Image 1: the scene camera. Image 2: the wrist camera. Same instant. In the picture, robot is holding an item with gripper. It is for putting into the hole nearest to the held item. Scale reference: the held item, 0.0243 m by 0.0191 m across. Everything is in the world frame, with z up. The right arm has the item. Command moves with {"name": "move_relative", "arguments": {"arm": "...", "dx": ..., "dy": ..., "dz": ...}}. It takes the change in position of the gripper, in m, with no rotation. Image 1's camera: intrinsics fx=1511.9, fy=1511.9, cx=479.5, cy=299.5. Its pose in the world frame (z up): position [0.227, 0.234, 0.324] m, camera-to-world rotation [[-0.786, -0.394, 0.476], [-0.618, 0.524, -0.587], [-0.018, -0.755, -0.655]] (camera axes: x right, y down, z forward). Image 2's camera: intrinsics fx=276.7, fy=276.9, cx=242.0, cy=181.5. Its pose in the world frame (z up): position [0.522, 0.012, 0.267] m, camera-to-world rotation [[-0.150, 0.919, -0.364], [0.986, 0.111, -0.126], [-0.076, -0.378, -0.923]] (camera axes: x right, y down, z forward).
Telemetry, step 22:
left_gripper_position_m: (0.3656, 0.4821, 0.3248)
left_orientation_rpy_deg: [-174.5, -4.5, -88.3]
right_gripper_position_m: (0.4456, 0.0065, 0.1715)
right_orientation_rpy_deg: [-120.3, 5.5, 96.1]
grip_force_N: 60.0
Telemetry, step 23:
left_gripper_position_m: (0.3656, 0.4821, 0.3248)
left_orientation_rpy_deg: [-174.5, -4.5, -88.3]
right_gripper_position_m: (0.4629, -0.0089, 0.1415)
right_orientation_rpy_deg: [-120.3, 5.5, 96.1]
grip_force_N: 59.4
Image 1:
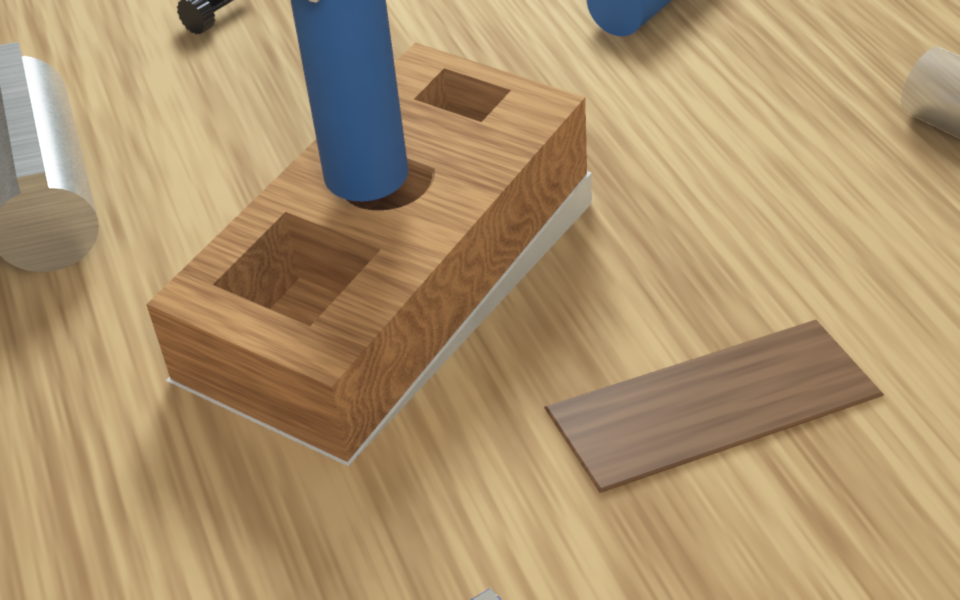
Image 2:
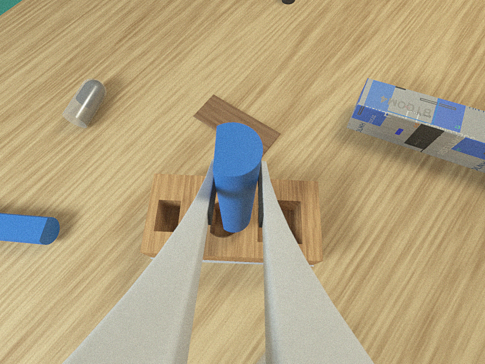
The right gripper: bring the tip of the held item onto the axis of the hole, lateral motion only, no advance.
{"name": "move_relative", "arguments": {"arm": "right", "dx": 0.0009, "dy": -0.0078, "dz": 0.0008}}

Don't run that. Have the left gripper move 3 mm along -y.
{"name": "move_relative", "arguments": {"arm": "left", "dx": 0.0000, "dy": -0.0030, "dz": 0.0000}}

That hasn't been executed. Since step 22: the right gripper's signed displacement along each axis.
(0.0173, -0.0154, -0.0300)
